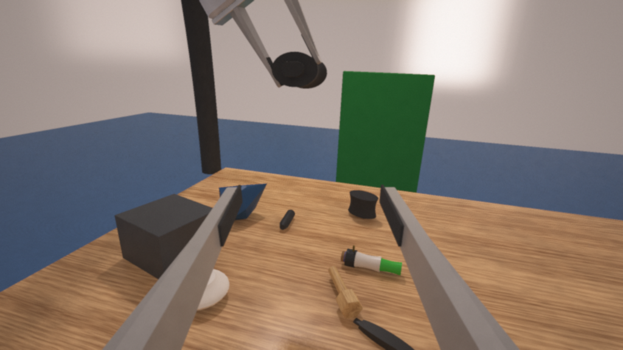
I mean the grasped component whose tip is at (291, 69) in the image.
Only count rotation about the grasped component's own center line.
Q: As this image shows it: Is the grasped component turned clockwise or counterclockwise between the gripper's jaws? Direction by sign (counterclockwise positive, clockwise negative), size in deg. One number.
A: -30

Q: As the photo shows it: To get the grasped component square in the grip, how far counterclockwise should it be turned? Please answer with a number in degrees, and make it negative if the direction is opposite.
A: 30

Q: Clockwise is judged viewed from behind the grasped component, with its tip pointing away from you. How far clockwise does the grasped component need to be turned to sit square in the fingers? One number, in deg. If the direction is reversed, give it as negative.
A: 30

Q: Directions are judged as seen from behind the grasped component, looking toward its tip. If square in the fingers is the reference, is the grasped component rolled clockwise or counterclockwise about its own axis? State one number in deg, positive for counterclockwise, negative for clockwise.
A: 30
